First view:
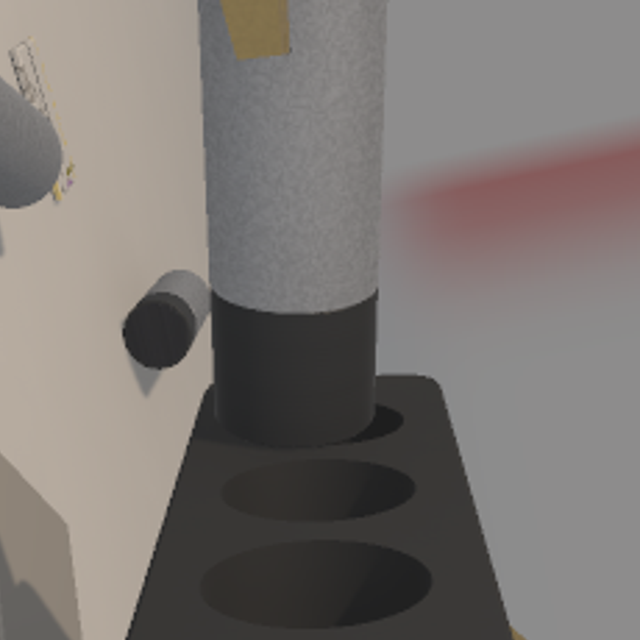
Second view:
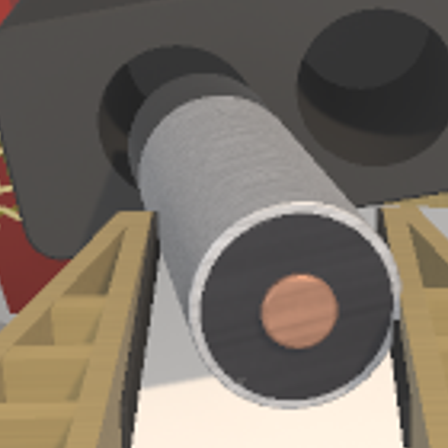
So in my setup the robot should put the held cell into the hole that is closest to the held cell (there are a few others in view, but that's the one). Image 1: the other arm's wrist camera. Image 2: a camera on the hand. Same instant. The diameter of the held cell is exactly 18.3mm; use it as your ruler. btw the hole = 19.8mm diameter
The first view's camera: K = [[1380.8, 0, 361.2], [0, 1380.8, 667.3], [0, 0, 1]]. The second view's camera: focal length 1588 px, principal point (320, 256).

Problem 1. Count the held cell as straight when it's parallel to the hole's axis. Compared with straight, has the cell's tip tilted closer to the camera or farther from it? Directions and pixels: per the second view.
Farther from the camera.
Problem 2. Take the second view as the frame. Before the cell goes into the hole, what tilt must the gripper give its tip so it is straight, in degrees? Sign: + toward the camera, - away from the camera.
+6°
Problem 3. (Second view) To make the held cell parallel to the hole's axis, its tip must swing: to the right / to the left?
right
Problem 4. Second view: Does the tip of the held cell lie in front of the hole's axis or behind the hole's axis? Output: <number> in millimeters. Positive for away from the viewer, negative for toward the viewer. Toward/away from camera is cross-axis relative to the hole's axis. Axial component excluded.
1.7
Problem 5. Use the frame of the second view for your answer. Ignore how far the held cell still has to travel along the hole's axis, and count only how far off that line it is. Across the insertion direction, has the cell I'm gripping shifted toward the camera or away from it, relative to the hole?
It has shifted away from the camera.
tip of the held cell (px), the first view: (294, 414)
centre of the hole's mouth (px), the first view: (319, 421)
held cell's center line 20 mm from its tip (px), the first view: (293, 241)
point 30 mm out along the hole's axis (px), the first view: (310, 149)
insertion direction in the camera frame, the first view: [0.02, 0.90, 0.44]
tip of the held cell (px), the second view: (202, 146)
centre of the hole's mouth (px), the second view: (178, 124)
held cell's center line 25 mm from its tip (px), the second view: (231, 195)
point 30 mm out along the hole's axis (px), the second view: (162, 201)
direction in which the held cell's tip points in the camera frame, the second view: [-0.19, -0.27, 0.94]
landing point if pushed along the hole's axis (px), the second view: (203, 142)
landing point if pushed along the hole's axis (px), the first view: (295, 427)
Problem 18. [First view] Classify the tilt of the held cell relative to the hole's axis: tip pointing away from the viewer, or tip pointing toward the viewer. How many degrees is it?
10° away
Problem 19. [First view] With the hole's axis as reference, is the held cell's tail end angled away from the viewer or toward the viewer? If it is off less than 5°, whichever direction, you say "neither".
toward
